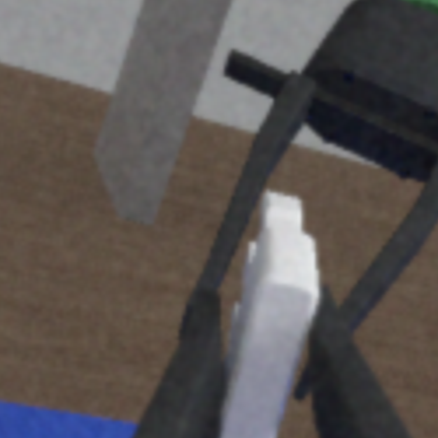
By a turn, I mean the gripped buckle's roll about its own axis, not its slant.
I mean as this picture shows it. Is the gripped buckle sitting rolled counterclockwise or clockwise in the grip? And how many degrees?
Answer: Clockwise, 16°
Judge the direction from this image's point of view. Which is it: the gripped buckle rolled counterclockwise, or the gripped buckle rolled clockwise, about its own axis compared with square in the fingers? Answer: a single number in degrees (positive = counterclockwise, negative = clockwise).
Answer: -16
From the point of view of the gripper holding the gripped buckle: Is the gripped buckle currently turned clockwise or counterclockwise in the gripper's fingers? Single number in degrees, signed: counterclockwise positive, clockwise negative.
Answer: -16
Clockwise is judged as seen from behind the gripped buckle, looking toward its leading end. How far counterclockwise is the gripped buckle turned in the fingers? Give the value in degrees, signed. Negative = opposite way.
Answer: -16
